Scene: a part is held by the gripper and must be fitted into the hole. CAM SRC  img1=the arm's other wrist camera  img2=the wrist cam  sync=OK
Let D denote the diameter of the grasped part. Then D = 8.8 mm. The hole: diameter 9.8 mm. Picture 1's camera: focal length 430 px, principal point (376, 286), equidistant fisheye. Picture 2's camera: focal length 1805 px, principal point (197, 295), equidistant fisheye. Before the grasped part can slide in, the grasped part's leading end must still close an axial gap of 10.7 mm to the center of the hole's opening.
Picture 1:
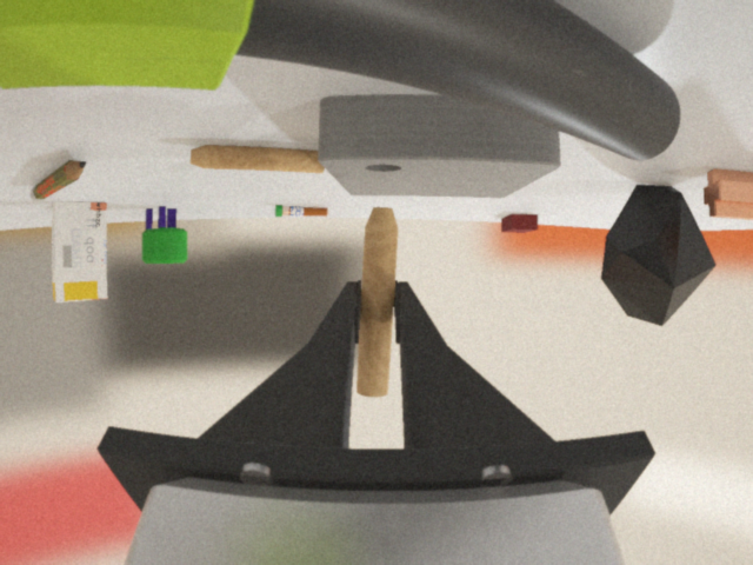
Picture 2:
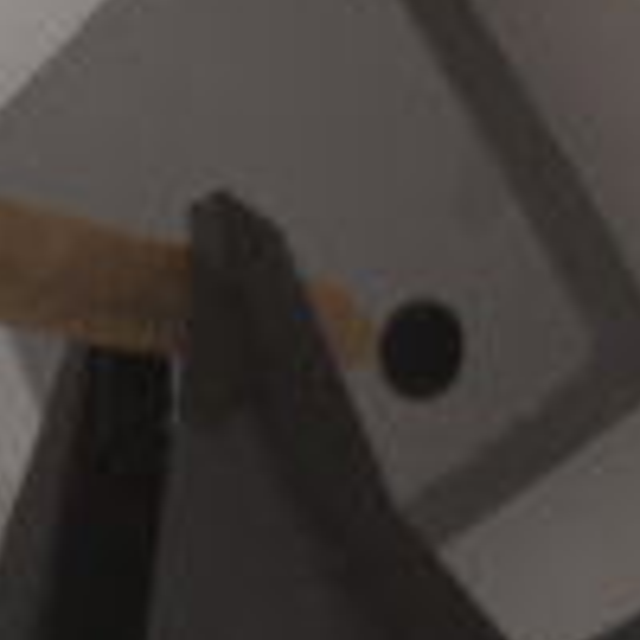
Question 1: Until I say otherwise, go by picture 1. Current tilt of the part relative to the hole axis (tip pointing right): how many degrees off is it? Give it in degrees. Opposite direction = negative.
3
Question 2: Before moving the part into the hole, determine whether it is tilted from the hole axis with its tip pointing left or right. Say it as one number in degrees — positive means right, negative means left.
3
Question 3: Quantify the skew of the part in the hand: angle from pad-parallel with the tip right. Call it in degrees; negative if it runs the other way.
3
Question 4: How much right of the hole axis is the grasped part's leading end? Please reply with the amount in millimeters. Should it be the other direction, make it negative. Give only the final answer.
-0.1
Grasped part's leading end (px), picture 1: (382, 207)
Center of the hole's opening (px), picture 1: (383, 168)
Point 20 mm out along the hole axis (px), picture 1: (382, 243)
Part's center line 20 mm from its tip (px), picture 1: (378, 283)
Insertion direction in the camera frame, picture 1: [0.01, -1.00, -0.08]
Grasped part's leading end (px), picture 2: (353, 338)
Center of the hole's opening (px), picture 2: (420, 349)
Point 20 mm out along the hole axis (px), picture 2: (288, 329)
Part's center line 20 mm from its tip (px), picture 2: (213, 308)
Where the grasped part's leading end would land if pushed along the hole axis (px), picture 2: (420, 348)
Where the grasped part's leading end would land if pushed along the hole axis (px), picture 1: (383, 168)
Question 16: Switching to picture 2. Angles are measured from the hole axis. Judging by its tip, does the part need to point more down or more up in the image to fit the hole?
up
